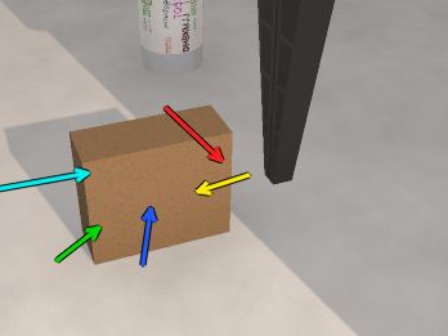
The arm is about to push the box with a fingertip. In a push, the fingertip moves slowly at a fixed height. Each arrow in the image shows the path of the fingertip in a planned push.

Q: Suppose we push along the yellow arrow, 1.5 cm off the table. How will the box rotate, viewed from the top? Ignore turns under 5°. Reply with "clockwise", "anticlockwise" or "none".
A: none
